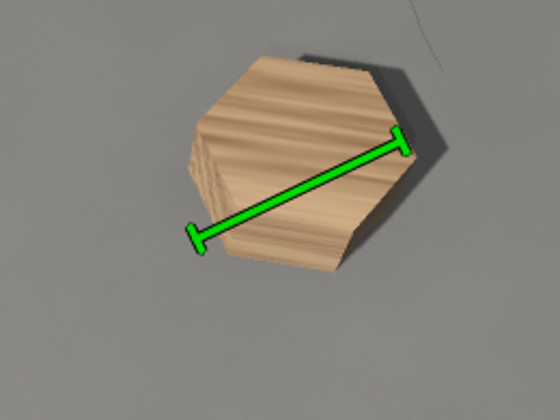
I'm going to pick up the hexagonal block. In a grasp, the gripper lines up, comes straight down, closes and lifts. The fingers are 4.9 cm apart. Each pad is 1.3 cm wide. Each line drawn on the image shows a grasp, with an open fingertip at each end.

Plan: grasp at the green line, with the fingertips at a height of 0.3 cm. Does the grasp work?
Yes
